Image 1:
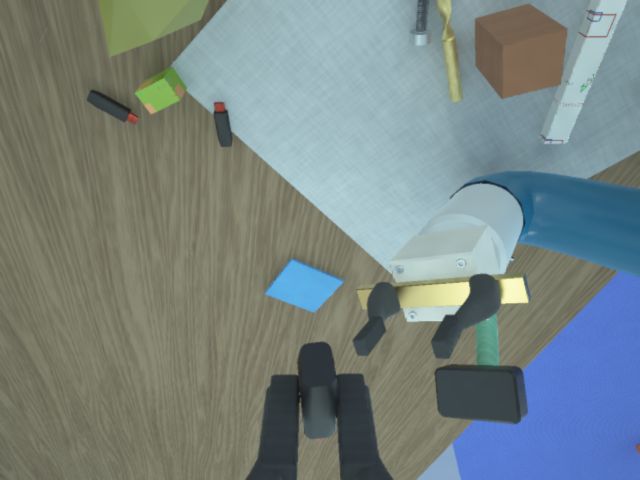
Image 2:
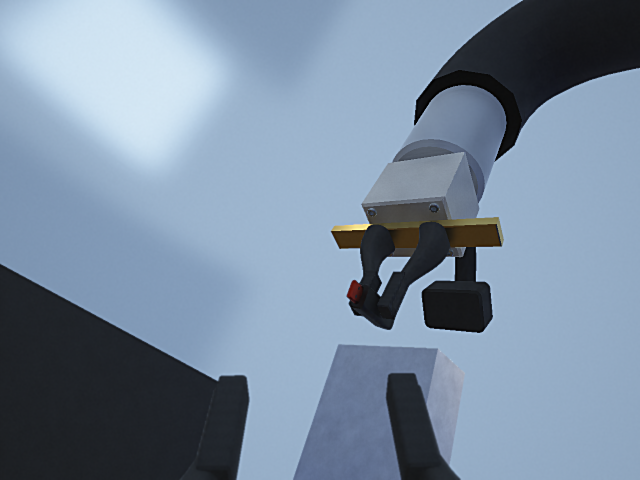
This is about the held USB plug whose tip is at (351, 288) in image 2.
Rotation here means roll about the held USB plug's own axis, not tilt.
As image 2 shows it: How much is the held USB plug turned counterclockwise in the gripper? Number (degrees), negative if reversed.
-6
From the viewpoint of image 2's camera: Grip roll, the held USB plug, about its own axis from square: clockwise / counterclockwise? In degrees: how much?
6° clockwise
